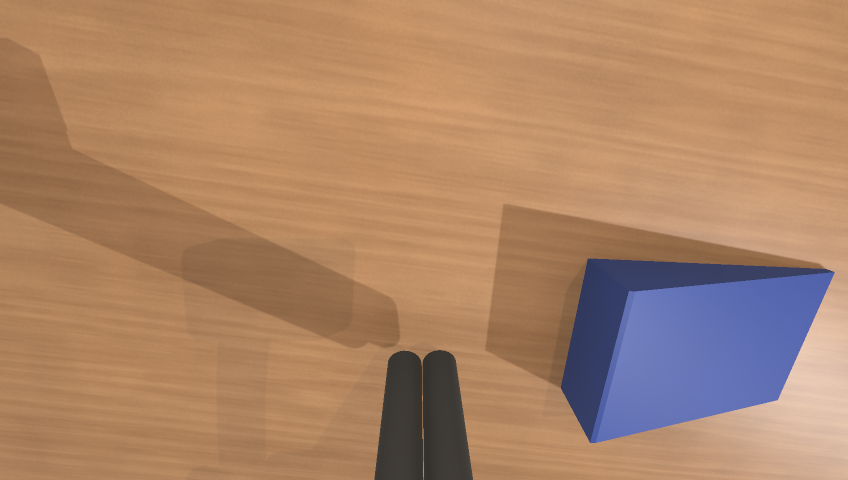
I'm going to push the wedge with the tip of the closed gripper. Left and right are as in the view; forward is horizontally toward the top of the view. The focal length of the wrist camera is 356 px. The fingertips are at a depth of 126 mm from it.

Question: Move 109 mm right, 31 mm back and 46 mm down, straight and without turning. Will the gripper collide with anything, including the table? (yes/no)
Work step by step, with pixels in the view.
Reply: Path of the gripper's tip: [422, 374] to [635, 363]
Height above the table: 16 mm to -30 mm
After 42 mm, a finger hits the table at [496, 390].
Answer: yes

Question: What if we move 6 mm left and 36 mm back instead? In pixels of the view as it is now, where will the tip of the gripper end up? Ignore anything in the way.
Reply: [407, 453]

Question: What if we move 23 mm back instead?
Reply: [422, 425]

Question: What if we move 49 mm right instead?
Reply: [558, 373]
